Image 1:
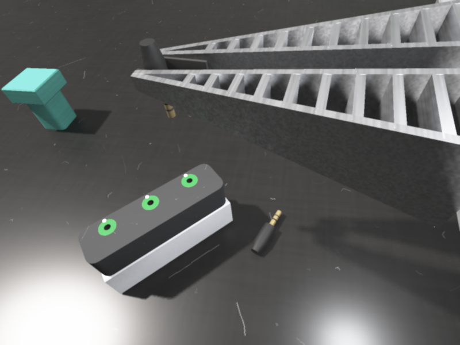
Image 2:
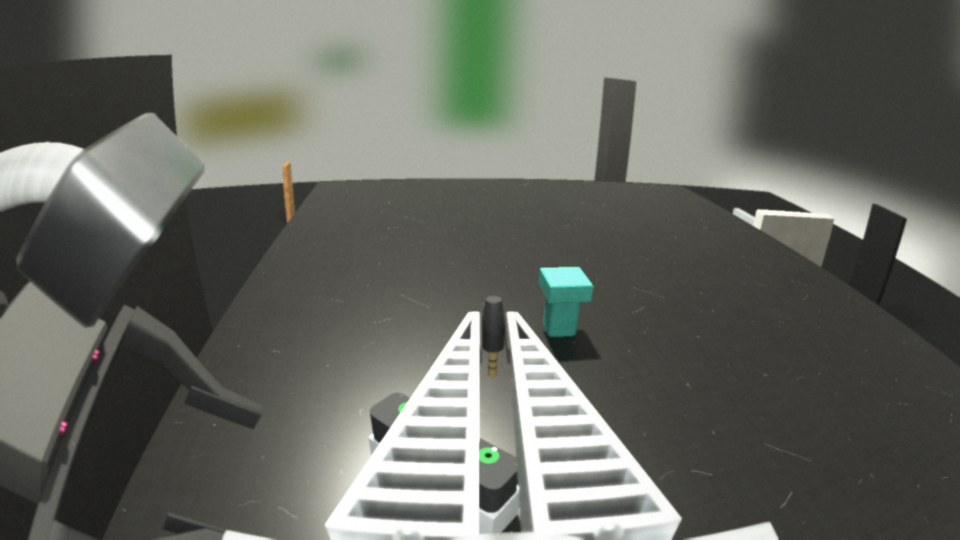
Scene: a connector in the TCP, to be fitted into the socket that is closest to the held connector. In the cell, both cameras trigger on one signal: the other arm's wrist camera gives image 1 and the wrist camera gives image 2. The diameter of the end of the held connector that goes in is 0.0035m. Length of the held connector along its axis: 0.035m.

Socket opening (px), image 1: [189, 180]
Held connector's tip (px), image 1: [172, 116]
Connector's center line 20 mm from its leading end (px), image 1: [159, 77]
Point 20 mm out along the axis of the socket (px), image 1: [182, 158]
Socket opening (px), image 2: [488, 455]
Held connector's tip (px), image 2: [492, 375]
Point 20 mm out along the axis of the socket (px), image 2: [490, 425]
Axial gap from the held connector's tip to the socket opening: 49.9 mm
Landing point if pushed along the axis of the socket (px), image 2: [486, 458]
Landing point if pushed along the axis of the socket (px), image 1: [192, 182]

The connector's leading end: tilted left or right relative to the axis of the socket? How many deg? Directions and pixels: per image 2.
2° right

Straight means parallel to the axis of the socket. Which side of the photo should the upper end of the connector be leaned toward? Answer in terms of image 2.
The right.

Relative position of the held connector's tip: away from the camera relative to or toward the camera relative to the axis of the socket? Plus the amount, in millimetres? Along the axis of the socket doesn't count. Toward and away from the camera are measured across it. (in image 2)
2.3 mm toward
